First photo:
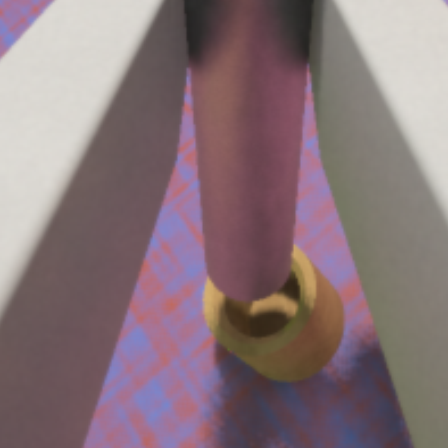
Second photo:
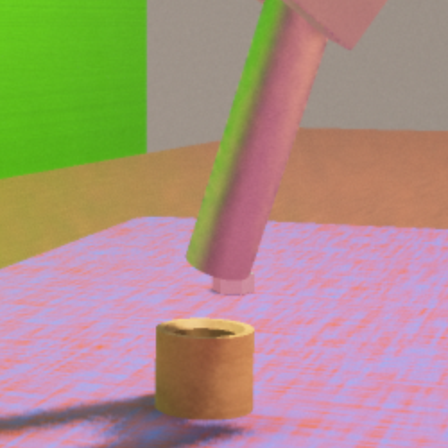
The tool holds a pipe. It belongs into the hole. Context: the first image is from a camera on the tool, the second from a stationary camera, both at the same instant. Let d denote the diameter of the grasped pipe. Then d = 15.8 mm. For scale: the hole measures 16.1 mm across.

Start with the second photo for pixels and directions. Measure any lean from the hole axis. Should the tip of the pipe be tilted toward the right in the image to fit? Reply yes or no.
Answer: yes
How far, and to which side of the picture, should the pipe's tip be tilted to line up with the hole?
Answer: 16° to the right
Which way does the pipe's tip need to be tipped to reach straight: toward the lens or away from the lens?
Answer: Toward the lens, by 14°.
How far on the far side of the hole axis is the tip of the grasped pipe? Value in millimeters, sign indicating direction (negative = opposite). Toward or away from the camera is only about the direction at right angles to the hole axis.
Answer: -3
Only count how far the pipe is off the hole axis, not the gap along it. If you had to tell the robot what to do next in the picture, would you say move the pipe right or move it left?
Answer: I'd say move it left.
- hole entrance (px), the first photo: [258, 293]
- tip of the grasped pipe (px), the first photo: [248, 259]
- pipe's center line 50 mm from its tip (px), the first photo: [248, 110]
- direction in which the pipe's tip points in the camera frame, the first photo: [0.00, 0.65, 0.76]
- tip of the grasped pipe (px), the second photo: [217, 264]
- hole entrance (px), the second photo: [204, 328]
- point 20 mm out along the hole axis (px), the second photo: [205, 246]
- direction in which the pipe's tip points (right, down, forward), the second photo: [-0.21, 0.89, 0.40]
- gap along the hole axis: 16 mm
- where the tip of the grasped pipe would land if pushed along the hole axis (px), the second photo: [217, 330]
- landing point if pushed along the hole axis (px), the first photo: [278, 288]
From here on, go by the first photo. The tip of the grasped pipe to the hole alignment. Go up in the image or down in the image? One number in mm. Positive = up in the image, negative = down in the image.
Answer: -1
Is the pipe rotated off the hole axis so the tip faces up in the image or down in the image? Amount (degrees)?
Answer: down, 3°
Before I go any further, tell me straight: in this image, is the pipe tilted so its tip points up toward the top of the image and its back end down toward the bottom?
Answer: No
